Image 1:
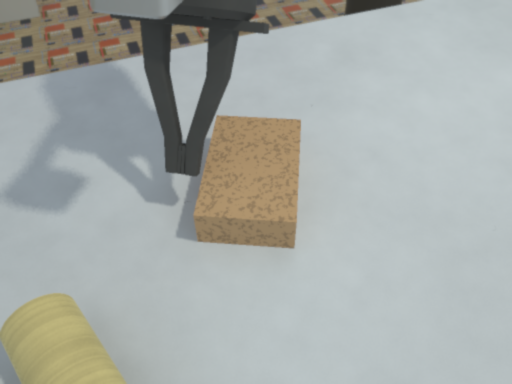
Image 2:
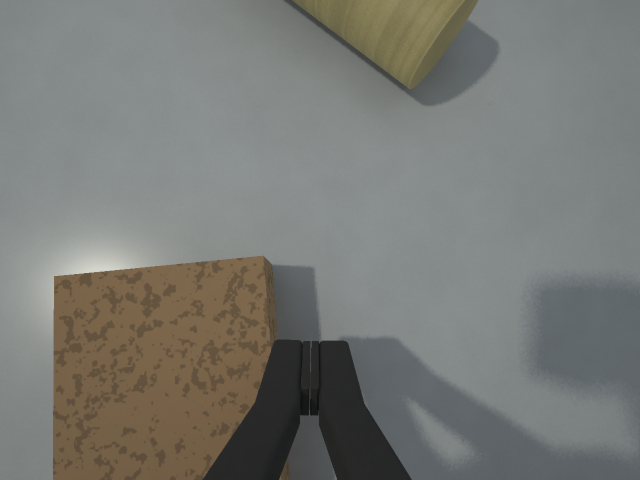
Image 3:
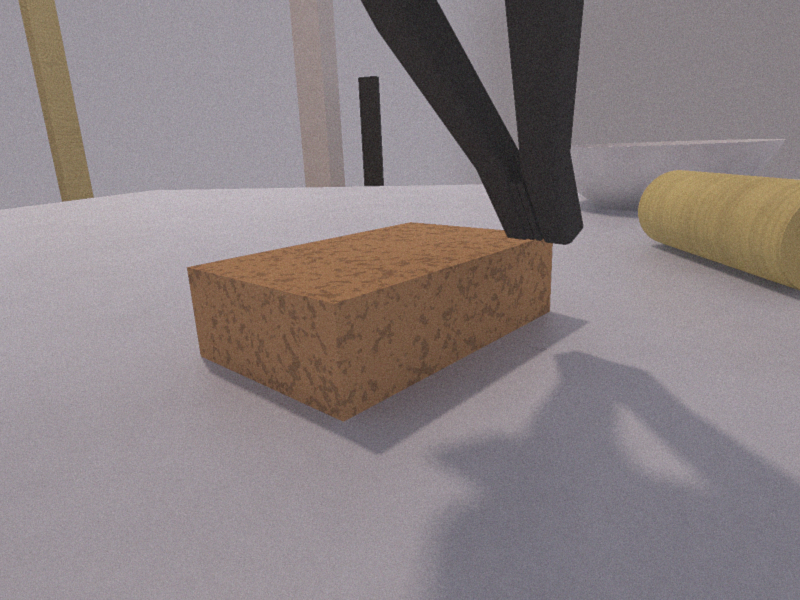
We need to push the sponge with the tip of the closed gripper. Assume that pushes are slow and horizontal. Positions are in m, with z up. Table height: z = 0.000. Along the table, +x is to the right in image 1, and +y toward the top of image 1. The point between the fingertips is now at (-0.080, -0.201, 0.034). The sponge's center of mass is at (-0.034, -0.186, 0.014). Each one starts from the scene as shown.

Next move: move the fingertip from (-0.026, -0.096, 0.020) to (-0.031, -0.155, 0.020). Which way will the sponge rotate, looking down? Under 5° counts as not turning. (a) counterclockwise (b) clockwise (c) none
c

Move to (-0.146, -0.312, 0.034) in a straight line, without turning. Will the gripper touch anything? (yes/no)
yes

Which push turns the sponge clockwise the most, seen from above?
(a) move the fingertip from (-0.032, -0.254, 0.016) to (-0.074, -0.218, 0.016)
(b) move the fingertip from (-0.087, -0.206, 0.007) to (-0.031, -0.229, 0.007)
(a)

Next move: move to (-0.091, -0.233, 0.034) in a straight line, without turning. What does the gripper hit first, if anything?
Nothing

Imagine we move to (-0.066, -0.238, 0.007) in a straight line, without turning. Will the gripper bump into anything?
Yes
